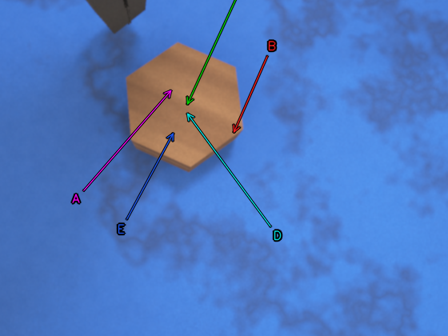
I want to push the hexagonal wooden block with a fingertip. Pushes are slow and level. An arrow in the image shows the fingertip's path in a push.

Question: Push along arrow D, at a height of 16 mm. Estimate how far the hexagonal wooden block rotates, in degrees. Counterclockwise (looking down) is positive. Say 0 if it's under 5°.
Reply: 0
